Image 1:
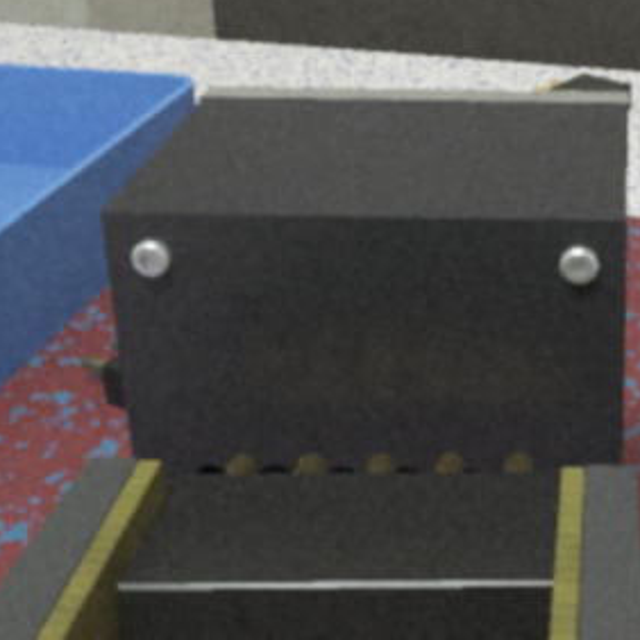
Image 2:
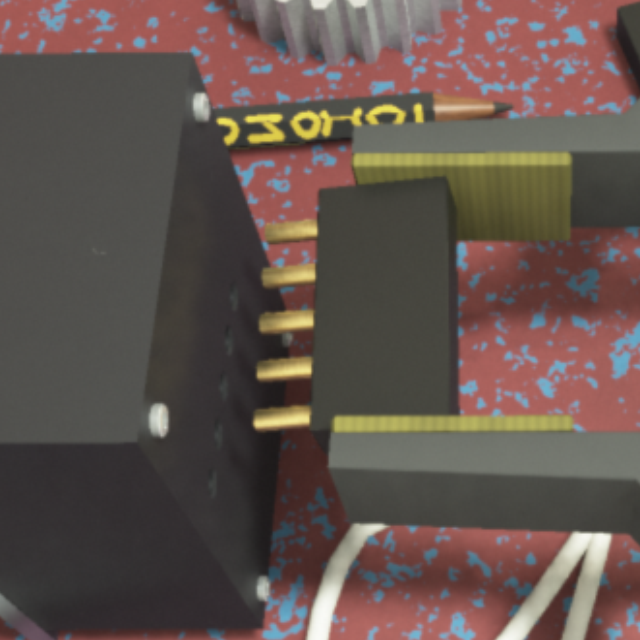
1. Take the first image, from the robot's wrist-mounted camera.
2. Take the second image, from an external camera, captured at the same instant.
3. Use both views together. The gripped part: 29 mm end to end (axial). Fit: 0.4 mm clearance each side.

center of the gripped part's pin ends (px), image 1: (381, 465)
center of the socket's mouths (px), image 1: (341, 483)
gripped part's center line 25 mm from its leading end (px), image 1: (346, 598)
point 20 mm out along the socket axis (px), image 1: (303, 597)
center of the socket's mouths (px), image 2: (223, 386)
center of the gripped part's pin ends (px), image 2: (262, 324)
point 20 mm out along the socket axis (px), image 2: (353, 385)
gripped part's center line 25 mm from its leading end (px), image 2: (425, 309)
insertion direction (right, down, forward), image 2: [-1.00, 0.01, 0.01]
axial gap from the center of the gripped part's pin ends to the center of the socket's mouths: 6.9 mm
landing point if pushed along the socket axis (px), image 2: (217, 324)
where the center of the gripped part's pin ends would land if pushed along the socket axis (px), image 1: (391, 431)

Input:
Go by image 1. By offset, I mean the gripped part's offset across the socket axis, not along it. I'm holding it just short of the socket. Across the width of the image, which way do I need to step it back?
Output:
To the left.

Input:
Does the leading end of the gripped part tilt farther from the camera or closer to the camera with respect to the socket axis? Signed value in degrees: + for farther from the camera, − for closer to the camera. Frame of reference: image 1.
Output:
+6

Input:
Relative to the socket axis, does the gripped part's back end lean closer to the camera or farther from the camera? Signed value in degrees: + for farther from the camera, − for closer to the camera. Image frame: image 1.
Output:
-6

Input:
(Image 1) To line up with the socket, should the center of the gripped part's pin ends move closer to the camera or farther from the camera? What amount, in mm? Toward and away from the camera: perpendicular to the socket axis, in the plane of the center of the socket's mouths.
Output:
farther, 9.2 mm

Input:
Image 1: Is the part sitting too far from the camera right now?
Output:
No

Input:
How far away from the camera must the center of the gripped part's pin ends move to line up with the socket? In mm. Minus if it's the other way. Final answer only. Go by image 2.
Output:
+3.7

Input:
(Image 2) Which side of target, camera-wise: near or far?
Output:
Near.
